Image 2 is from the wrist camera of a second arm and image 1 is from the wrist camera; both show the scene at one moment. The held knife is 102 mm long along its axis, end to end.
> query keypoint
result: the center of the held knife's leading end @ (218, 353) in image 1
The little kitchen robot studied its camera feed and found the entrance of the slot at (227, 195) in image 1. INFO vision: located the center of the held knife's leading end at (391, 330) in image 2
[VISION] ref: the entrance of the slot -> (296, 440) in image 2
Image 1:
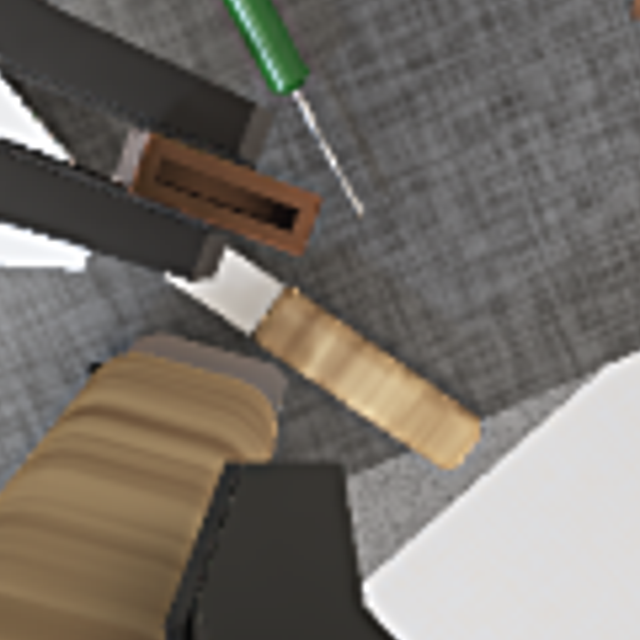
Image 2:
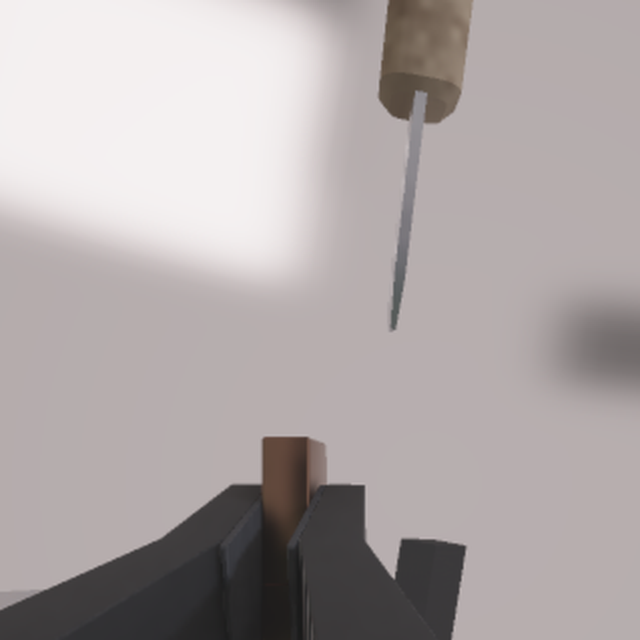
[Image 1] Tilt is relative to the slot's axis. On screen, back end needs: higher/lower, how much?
Higher, 3°
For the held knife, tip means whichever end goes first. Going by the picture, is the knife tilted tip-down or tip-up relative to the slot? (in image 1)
tip-up
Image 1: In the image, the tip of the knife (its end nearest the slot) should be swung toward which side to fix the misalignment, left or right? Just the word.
left
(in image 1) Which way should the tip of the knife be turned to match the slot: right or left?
Left
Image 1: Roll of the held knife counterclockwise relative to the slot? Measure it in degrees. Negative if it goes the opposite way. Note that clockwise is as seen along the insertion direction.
5
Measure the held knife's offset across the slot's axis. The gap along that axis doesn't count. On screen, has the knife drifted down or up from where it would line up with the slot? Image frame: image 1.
Down
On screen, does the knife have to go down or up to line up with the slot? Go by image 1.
Up
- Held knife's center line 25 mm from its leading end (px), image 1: (191, 406)
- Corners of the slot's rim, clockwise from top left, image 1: (161, 156), (300, 209), (291, 232), (153, 180)
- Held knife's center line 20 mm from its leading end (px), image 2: (405, 206)
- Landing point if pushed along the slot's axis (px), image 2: (391, 440)
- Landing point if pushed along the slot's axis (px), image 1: (202, 331)
